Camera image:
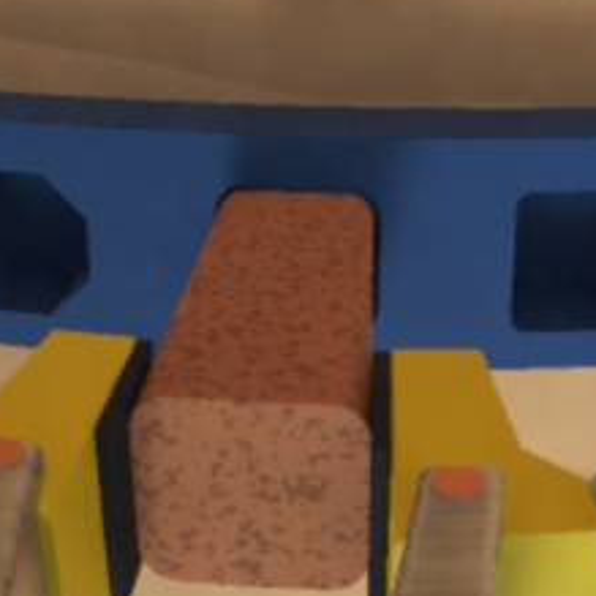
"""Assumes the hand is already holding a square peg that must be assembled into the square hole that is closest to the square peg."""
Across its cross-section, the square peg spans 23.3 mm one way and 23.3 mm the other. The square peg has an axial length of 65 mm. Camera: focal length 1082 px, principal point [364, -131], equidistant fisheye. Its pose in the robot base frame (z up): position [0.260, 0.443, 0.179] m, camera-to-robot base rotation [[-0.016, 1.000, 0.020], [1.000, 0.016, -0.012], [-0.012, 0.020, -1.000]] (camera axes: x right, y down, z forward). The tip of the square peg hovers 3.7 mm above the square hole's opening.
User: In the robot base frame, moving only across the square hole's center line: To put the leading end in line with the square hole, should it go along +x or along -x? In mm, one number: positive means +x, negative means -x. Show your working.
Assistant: Move right ≈ 0.2 mm, along [0.17, 0.98, 0.00]
Move farther from the camera ≈ 1.3 mm, along [0.98, -0.17, 0.00]
x: 0.2 × 0.17 + 1.3 × 0.98 = 1.3 mm
=> 1.3

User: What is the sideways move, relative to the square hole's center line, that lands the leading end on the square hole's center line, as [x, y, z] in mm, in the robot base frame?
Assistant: [1.3, 0.0, 0.0]

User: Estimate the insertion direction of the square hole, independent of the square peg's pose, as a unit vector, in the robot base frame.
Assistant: [0.00, 0.00, -1.00]

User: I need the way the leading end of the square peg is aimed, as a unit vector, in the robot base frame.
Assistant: [0.00, 0.00, -1.00]
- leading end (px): [295, 263]
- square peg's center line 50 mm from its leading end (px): [264, 426]
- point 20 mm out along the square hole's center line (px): [287, 314]
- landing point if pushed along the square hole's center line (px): [297, 254]
